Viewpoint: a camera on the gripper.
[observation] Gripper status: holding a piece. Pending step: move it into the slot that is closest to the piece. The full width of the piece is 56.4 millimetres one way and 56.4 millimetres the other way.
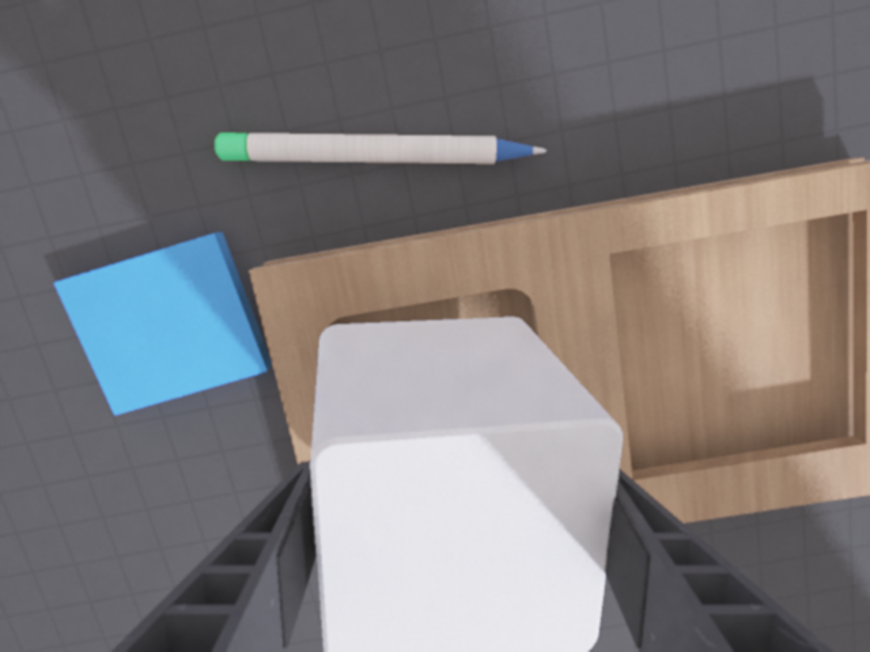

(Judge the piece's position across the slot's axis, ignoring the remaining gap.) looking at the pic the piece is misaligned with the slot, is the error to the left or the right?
to the left

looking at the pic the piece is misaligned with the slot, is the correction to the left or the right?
to the right

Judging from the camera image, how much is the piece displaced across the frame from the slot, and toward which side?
5.0 mm toward the left

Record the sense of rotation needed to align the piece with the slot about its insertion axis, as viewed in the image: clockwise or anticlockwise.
anticlockwise

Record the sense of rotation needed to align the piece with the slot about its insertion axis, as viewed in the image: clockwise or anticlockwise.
anticlockwise

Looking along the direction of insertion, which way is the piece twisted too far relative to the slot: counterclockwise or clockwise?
clockwise

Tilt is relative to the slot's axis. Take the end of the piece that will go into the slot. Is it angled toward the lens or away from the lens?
Toward the lens

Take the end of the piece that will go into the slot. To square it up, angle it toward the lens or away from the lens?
Away from the lens

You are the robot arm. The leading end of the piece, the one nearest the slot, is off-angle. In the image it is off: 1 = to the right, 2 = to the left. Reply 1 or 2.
2

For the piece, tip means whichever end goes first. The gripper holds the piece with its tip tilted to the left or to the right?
The tip is tilted to the left.
